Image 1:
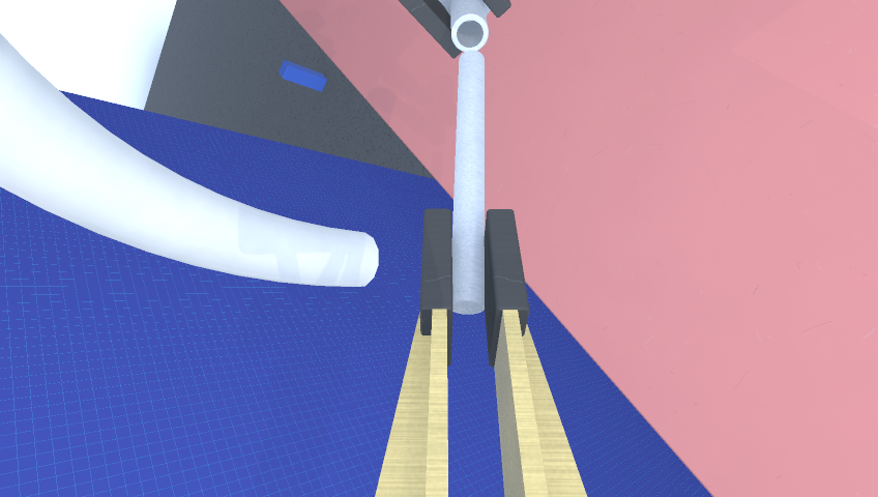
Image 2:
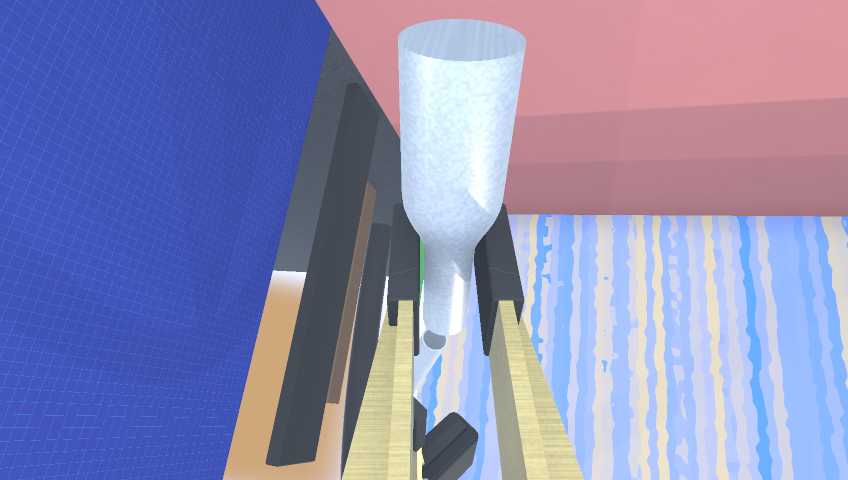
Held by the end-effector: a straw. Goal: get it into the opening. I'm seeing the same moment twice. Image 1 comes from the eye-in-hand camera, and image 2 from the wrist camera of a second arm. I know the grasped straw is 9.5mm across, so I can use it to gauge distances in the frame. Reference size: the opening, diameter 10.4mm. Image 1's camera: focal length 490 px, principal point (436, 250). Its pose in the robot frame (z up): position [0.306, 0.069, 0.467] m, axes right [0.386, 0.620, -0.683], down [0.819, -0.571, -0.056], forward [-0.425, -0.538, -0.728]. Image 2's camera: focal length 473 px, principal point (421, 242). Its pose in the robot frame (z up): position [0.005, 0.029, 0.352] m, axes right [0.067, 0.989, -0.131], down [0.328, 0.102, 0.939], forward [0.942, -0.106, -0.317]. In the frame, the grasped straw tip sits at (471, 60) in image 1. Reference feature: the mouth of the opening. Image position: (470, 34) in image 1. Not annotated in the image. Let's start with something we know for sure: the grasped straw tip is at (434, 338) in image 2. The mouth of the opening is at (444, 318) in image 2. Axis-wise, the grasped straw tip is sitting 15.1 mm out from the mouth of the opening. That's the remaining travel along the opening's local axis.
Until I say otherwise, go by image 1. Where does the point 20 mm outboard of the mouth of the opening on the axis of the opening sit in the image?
(472, 54)
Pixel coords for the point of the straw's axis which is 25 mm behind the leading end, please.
(470, 110)
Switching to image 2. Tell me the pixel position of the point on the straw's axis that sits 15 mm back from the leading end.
(424, 355)
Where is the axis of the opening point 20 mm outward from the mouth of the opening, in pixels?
(442, 354)
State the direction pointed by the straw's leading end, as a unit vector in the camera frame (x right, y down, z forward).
[0.24, -0.59, -0.77]
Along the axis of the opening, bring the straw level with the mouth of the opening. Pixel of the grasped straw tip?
(435, 311)
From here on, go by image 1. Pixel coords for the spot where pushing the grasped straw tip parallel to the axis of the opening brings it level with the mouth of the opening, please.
(470, 45)
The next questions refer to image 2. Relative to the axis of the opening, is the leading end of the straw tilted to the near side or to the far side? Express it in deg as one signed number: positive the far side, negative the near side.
-11
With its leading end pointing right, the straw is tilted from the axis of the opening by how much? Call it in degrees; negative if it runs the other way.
+14
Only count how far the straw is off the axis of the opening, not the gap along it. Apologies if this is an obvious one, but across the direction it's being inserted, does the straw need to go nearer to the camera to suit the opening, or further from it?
nearer
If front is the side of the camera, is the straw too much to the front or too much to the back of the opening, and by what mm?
Too much to the back, 3 mm.
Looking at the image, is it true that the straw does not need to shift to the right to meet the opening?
No
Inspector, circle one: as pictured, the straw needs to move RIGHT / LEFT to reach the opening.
Right
